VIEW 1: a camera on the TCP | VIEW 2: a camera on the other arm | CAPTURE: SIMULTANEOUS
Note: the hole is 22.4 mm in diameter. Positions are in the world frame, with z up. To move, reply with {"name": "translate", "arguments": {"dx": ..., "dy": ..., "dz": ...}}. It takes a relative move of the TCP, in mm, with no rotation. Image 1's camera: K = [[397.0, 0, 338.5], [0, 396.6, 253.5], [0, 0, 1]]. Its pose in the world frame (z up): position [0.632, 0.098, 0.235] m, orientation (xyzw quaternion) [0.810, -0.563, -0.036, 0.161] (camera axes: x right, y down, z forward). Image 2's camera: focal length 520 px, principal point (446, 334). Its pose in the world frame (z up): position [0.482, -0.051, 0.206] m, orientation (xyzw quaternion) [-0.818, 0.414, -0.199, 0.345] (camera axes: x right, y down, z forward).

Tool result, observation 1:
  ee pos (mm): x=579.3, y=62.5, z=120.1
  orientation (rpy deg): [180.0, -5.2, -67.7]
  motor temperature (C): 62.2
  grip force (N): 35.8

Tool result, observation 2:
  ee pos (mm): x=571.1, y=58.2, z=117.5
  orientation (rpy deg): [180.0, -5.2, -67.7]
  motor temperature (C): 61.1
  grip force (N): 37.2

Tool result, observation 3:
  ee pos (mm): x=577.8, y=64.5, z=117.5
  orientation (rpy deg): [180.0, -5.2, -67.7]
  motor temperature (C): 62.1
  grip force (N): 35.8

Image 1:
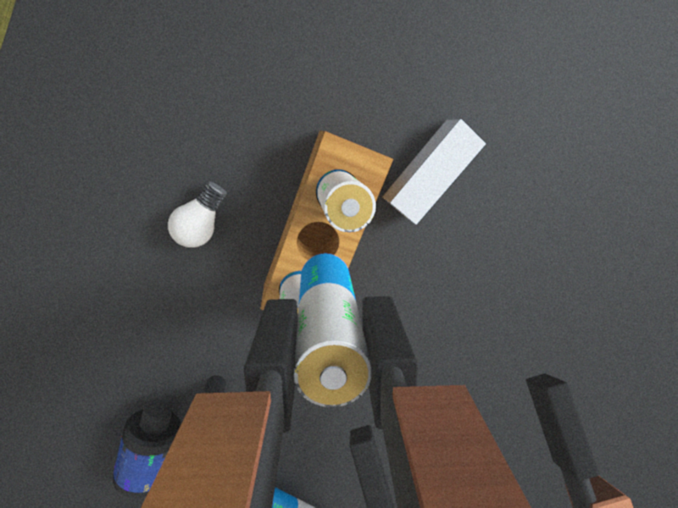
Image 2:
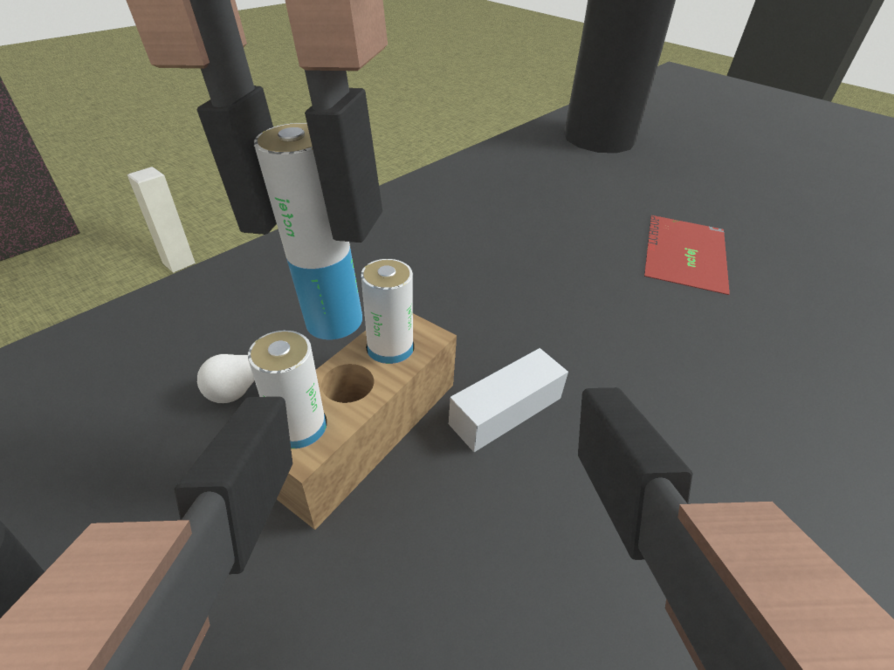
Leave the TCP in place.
{"name": "translate", "arguments": {"dx": 0.0, "dy": 0.0, "dz": 0.0}}

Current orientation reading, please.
[180.0, -5.2, -67.7]

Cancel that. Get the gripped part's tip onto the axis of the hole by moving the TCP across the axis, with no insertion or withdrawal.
{"name": "translate", "arguments": {"dx": 3.8, "dy": 1.5, "dz": 0.0}}
